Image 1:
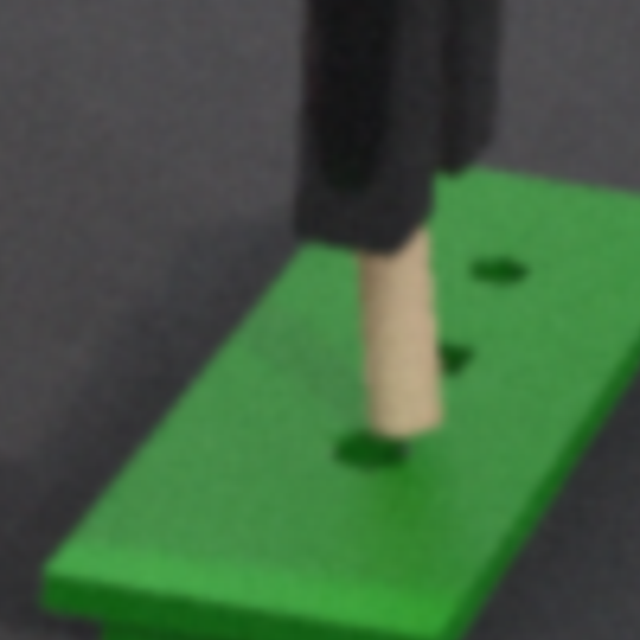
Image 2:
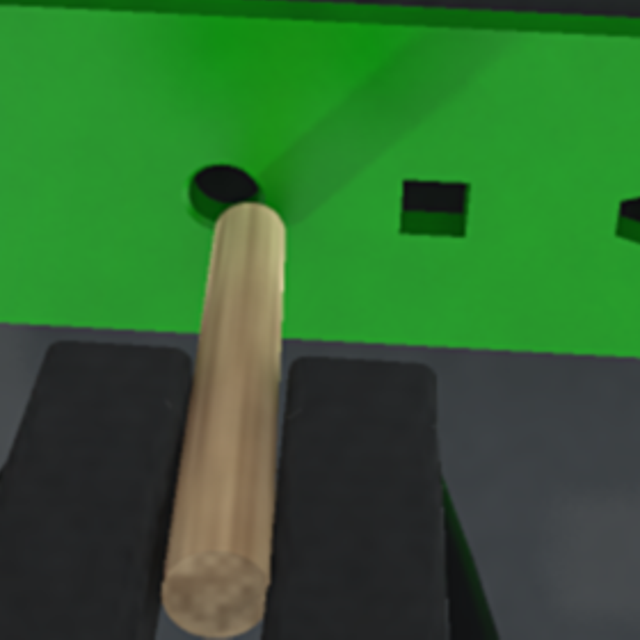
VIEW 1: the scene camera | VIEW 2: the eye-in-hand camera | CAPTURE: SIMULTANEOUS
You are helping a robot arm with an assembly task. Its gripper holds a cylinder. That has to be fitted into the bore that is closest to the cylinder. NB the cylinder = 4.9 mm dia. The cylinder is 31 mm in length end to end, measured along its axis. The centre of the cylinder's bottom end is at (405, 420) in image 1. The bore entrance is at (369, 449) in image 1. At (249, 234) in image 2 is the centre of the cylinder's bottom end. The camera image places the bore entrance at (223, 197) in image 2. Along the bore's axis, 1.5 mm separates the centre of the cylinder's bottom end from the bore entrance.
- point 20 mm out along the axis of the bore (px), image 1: (381, 185)
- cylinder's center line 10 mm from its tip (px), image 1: (394, 284)
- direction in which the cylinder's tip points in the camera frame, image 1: [0.03, 0.96, 0.26]
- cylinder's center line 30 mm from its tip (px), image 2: (218, 573)
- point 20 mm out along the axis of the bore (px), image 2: (177, 416)
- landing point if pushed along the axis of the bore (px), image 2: (252, 220)
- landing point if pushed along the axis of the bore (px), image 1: (404, 440)

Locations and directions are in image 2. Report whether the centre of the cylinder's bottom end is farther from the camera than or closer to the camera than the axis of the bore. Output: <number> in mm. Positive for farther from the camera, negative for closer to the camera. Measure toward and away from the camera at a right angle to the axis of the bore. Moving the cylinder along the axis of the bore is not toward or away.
1.5

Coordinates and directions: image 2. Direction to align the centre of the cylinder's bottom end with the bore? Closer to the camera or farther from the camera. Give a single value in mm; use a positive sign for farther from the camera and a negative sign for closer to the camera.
-1.5

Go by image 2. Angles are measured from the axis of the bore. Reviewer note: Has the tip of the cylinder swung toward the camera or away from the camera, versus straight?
The tip has swung 8° away from the camera.

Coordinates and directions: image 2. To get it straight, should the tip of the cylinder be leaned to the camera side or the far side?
Lean it 8° to the camera side.

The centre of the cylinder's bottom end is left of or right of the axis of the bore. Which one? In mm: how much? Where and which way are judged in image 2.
right, 2.3 mm

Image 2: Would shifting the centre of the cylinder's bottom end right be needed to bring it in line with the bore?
no

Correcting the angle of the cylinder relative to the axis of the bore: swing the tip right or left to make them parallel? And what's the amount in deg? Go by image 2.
right, 2°

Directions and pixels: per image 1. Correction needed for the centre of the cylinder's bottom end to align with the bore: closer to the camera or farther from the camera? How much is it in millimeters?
closer, 1.4 mm

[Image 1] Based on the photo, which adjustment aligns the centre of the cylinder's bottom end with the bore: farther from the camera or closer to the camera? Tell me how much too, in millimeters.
closer, 1.4 mm
